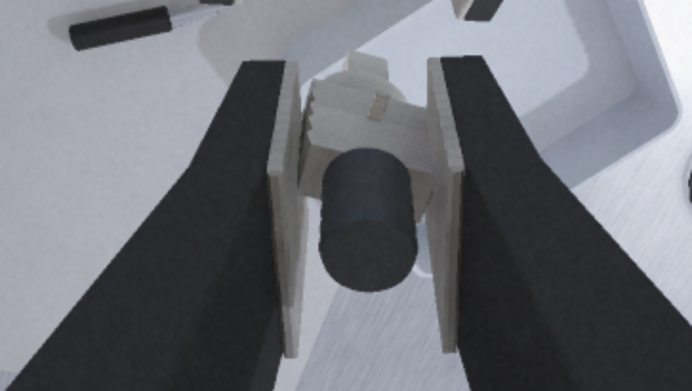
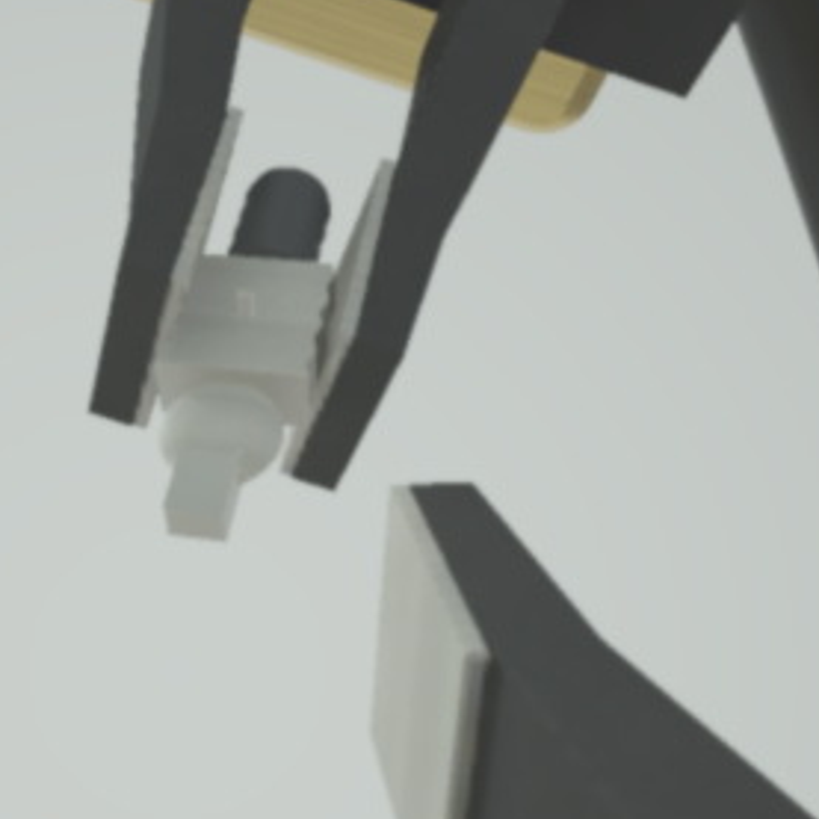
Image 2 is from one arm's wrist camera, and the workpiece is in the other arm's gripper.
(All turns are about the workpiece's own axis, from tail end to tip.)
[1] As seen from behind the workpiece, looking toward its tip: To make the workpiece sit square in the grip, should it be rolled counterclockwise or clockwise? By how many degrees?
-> counterclockwise, 18°

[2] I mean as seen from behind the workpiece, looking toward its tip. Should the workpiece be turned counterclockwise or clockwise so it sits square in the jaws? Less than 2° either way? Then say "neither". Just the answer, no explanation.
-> counterclockwise

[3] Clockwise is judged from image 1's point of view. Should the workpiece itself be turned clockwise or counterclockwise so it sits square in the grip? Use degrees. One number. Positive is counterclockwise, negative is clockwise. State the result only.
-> 18
